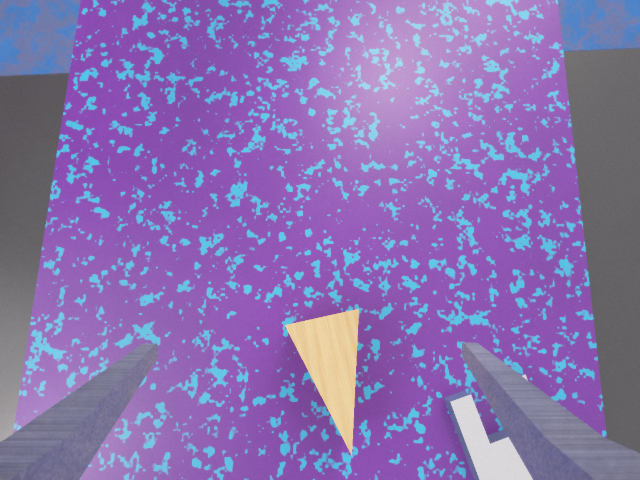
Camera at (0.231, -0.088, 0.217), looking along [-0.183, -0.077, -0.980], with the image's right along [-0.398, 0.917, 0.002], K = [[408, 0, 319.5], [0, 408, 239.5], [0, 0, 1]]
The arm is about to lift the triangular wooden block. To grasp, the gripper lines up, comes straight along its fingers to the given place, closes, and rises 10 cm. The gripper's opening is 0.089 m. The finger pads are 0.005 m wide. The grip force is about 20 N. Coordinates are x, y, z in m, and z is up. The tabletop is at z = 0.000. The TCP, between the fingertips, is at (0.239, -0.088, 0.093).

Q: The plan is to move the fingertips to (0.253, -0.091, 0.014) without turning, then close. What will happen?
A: It's held firmly, and lifts cleanly.

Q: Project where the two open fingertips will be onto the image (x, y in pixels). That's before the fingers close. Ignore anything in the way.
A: (202, 363) and (388, 362)

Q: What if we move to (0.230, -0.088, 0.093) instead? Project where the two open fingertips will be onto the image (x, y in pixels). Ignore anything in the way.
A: (172, 319) and (472, 318)

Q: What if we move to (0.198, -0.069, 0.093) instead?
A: (276, 248) and (565, 247)

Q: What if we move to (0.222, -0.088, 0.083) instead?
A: (194, 298) and (467, 298)

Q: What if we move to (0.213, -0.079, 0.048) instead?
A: (248, 291) and (464, 291)

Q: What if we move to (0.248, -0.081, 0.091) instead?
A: (166, 389) and (471, 388)

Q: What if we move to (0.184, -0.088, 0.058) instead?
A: (256, 214) and (477, 213)

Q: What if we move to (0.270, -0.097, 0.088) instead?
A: (87, 435) and (390, 434)
